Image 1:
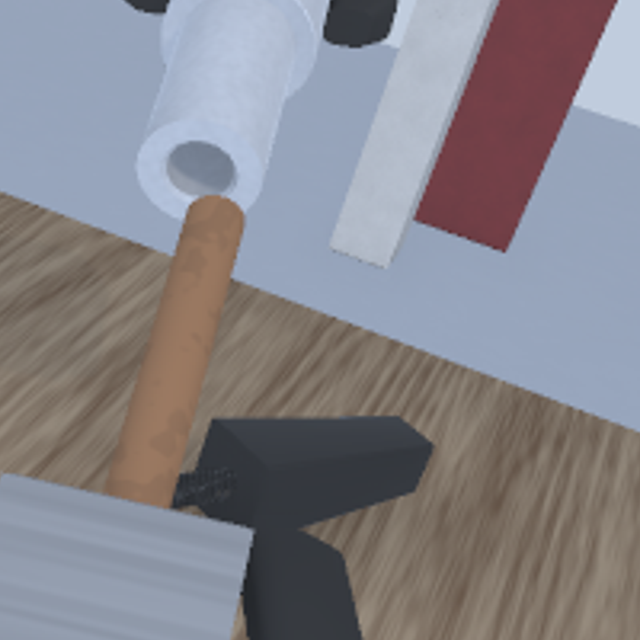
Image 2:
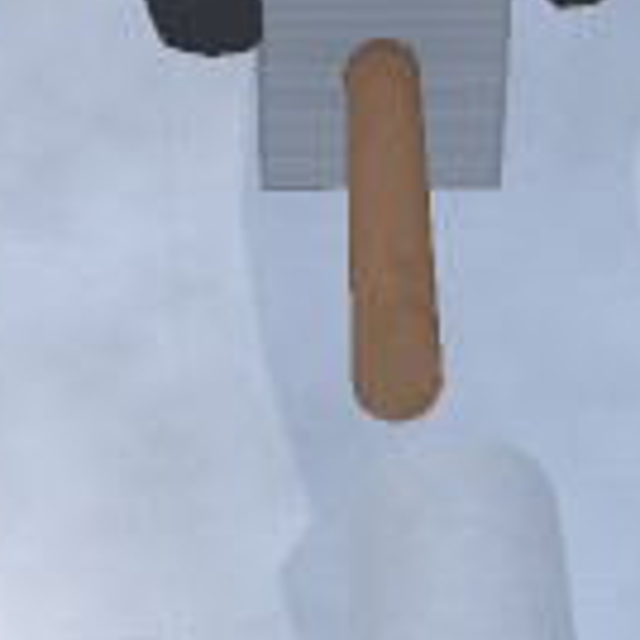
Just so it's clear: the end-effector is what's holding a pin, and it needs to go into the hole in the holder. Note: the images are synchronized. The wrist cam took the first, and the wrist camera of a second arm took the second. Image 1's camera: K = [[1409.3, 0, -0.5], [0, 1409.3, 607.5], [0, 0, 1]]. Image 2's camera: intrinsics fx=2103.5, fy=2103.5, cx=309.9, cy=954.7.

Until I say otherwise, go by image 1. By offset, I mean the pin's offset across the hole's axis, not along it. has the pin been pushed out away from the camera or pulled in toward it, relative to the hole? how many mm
pulled in toward the camera, 2.6 mm
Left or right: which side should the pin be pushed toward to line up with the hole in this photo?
left
